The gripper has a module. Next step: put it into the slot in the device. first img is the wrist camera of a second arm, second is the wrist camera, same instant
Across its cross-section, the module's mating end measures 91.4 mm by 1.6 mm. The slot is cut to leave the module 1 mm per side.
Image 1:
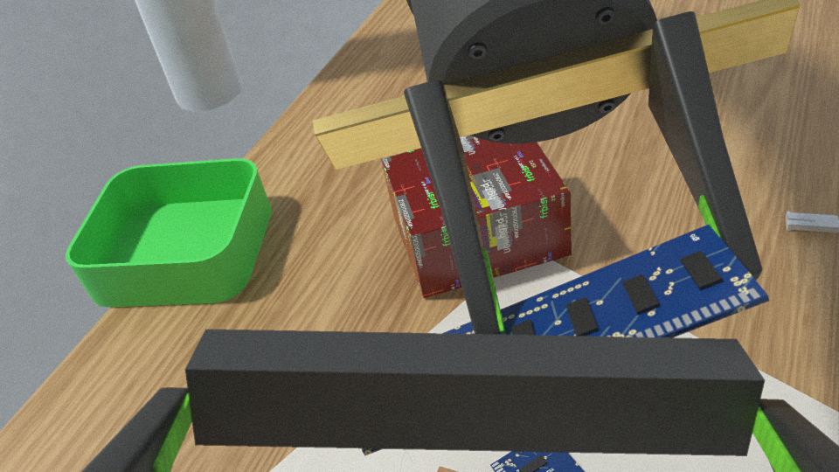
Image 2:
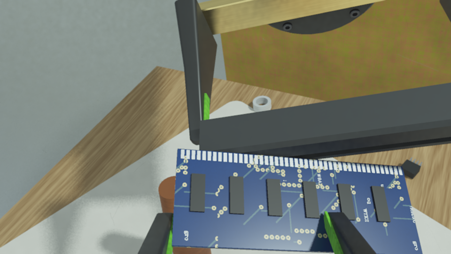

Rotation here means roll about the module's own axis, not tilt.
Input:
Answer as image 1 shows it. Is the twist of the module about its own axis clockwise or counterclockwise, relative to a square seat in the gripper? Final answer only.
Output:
counterclockwise
